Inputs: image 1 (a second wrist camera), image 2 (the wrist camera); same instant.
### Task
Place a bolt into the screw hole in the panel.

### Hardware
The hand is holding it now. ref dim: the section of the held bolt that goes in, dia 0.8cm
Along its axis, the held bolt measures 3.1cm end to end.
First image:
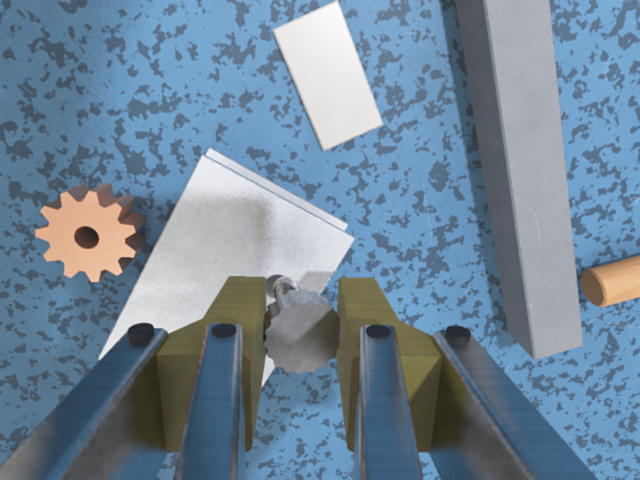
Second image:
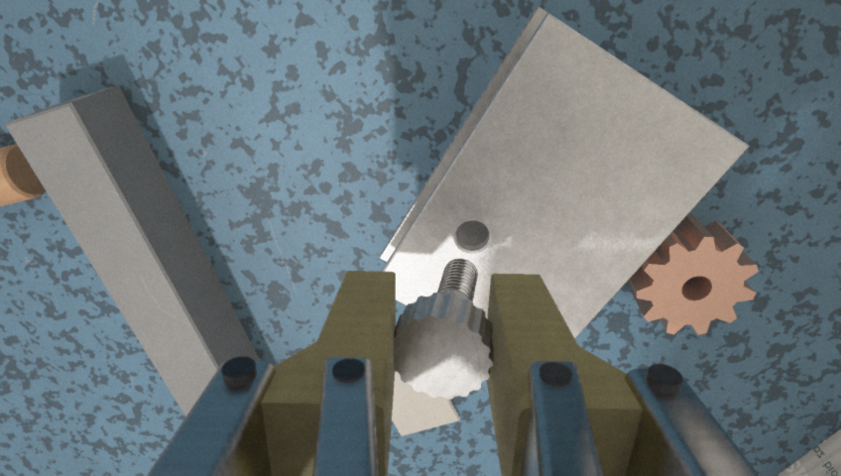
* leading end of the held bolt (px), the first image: x=285, y=288
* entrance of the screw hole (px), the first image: x=276, y=287
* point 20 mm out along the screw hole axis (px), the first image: x=276, y=316
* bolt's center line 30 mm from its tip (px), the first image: x=303, y=336
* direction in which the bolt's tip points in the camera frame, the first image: [-0.22, -0.29, 0.93]
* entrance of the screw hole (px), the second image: x=472, y=236
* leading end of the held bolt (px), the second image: x=460, y=272
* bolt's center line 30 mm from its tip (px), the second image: x=440, y=356
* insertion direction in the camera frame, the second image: [0.06, -0.45, 0.89]
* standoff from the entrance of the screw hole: 10 mm
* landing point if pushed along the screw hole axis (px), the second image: x=460, y=251
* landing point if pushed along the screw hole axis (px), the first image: x=284, y=275
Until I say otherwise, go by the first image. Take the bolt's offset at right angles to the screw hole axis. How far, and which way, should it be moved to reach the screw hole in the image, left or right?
3 mm left
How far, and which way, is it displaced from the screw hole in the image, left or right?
3 mm right
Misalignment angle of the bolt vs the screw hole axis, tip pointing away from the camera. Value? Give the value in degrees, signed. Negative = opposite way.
1
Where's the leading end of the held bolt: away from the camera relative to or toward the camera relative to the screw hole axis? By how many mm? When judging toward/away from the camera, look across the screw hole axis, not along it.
toward, 4 mm
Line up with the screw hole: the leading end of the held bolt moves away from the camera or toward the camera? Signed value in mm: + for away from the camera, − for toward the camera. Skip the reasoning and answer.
4
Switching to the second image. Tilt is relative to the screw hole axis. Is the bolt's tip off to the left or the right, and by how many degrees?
The right, 7°
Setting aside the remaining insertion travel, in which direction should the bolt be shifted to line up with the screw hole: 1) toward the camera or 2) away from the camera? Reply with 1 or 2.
1
